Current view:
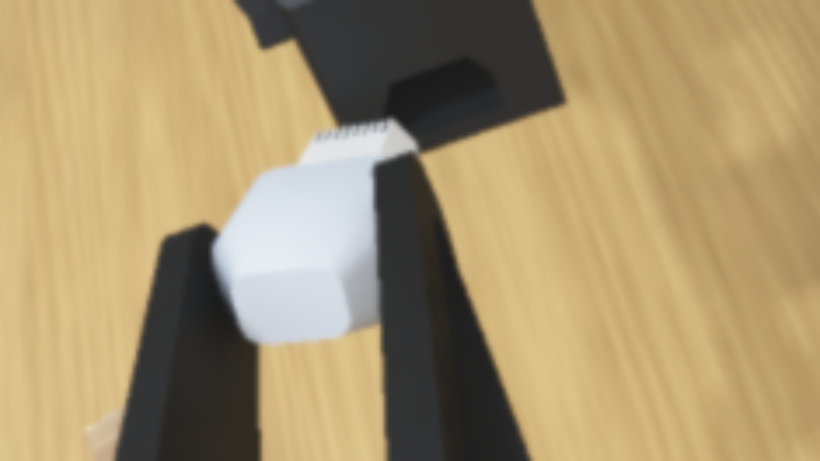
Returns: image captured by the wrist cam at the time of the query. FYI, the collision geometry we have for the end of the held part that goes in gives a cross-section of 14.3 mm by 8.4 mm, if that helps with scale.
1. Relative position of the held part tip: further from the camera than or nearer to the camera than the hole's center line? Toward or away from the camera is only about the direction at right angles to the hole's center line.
Further
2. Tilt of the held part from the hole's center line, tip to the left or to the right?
Right
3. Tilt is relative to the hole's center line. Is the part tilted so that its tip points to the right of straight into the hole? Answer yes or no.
yes
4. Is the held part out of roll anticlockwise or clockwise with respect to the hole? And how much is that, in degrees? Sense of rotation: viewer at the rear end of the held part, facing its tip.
Clockwise, 8°
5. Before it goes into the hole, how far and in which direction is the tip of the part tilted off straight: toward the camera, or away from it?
13° away from the camera
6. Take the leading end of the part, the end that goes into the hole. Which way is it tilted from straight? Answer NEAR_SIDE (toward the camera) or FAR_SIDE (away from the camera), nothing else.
FAR_SIDE
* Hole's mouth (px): (440, 98)
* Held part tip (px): (362, 156)
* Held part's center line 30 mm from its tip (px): (310, 265)
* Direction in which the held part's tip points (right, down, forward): [0.27, -0.47, 0.84]
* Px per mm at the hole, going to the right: 7.7
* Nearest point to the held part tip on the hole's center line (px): (445, 120)
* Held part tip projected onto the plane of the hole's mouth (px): (360, 132)
